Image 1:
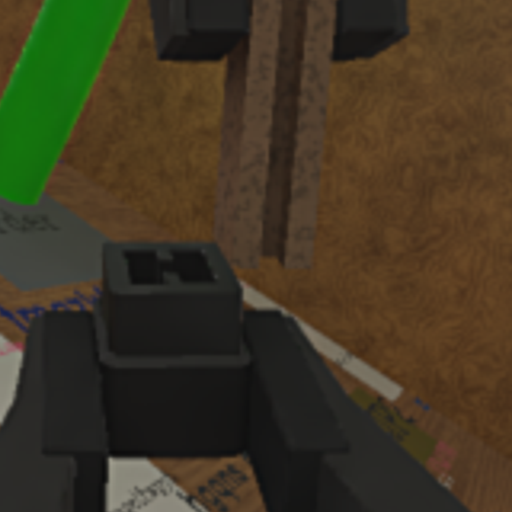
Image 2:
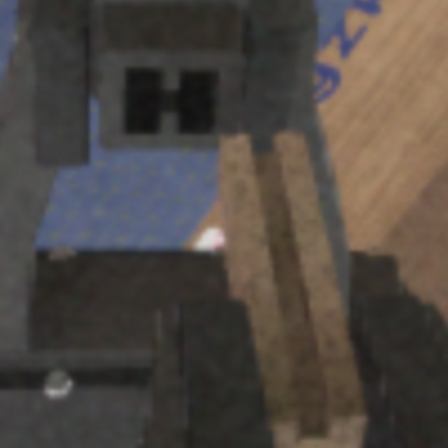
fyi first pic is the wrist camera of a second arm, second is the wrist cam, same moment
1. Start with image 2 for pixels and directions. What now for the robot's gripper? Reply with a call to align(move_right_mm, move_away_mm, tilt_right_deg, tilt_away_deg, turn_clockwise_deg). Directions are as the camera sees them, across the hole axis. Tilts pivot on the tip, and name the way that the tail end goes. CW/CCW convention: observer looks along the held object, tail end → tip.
align(-11.6, -8.3, -2, 0, 2)

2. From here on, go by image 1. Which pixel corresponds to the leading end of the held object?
(260, 252)

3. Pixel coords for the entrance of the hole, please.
(168, 265)

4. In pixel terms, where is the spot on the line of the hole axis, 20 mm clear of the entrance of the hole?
(171, 142)

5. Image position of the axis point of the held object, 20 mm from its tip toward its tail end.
(271, 121)

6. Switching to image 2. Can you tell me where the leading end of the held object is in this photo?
(259, 162)

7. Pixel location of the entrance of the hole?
(170, 102)

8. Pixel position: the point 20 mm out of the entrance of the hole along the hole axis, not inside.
(176, 219)

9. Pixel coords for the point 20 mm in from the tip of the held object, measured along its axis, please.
(281, 283)

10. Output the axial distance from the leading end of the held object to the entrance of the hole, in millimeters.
4.9

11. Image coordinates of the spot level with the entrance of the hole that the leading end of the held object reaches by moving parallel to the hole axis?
(255, 136)

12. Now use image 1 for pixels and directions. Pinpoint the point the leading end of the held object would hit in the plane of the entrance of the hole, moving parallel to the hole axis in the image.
(258, 283)
